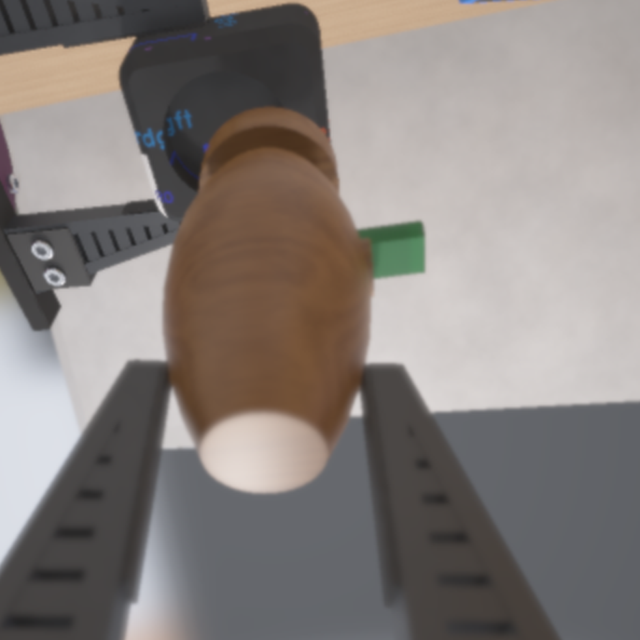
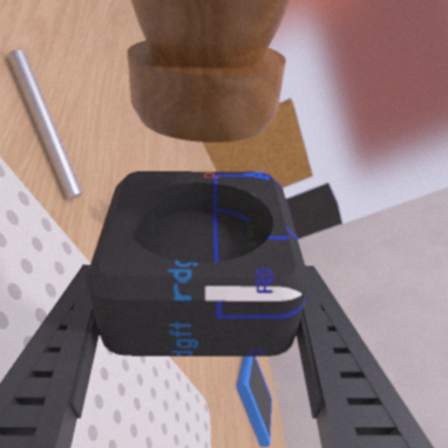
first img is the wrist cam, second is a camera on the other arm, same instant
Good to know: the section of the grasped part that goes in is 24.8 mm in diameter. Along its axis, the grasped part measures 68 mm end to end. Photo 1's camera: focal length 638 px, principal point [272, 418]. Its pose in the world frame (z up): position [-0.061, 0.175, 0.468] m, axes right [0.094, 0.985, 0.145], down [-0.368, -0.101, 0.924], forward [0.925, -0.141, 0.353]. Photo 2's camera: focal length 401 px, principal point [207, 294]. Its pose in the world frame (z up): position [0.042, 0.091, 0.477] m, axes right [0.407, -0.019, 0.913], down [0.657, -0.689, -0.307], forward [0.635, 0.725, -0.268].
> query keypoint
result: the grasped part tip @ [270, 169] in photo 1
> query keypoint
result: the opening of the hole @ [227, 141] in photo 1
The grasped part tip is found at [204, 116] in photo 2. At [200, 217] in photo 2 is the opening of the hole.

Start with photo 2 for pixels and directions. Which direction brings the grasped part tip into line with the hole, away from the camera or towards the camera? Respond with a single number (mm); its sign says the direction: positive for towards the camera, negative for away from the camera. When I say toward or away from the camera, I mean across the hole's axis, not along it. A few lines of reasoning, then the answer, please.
Photo 2: tip at [204, 116], hole at [200, 217]
Photo 1: tip at [270, 169], hole at [227, 141]
Let g be the gap along the axis, d the offset away from photo 2's camera, and s the offset to the right in photo 2
s ≈ 0.5 mm
In photo 2 it looks 17.2 mm out along the axis: 0.84 g + 0.54 d = 17.2
In photo 1 it looks 8.6 mm across the axis (right is positive): 0.93 d + 0.37 s = 8.6
Solving: g = 14.7 mm, d = 9.0 mm
Answer: 9.0

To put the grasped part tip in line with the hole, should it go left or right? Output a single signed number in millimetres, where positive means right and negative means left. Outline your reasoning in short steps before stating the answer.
Tip at [204, 116], hole at [200, 217]
Gap along the axis ≈ 14.6 mm
Pushed straight in, it lands at [203, 192]
Its miss has a component of 2.9 px right
Scale that way ≈ 5.25 px/mm
Offset = 2.9 / 5.25 = 0.6 mm
Answer: -0.6
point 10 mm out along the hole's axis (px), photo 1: [223, 163]
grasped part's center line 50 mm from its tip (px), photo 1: [266, 349]
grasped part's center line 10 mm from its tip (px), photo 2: [207, 51]
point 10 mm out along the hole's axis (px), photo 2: [200, 165]
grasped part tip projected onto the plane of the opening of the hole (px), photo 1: [272, 137]
